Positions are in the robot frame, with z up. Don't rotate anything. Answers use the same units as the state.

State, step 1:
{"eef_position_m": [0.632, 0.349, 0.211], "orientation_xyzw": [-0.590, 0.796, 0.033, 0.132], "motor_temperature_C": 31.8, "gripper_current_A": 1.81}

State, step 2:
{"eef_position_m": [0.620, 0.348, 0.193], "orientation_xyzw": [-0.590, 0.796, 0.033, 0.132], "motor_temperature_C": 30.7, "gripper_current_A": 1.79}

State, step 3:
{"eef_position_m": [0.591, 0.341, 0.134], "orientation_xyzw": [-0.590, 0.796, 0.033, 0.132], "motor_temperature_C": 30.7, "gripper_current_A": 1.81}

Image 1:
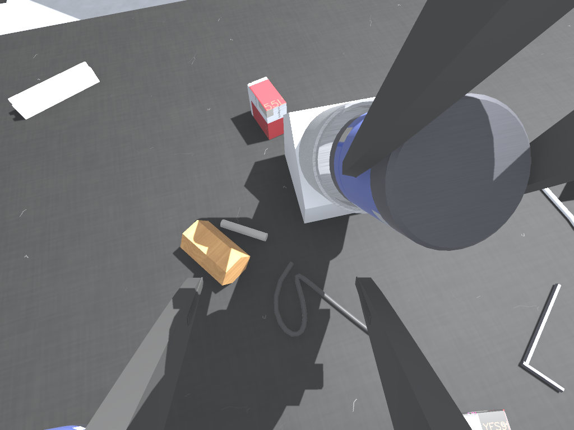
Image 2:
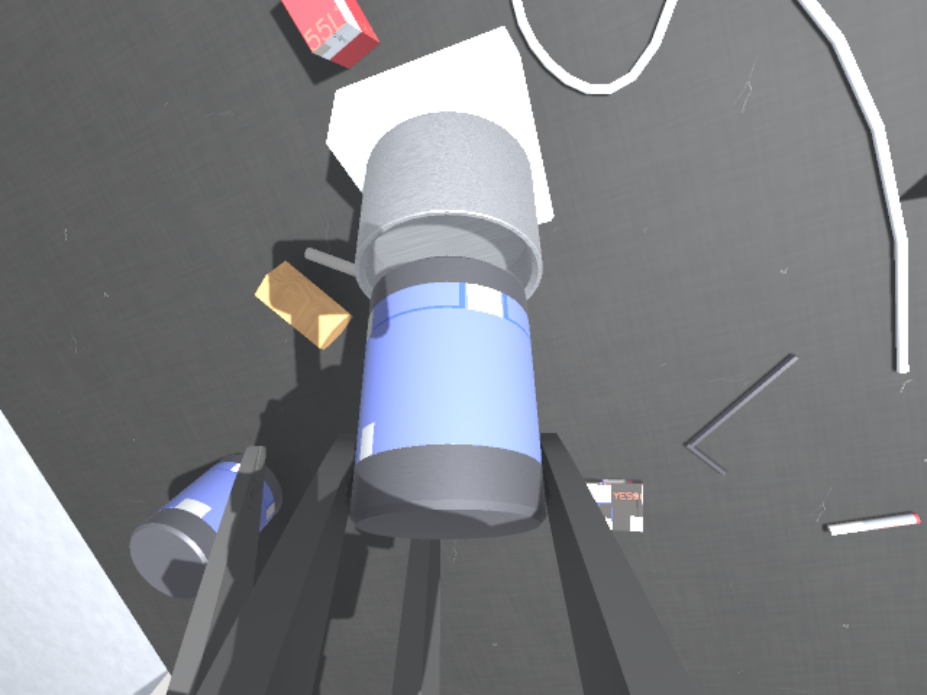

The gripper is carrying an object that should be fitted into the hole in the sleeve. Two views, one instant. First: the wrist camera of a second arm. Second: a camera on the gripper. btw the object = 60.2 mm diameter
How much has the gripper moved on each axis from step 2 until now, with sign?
[-0.029, -0.007, -0.059]
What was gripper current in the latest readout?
1.81 A
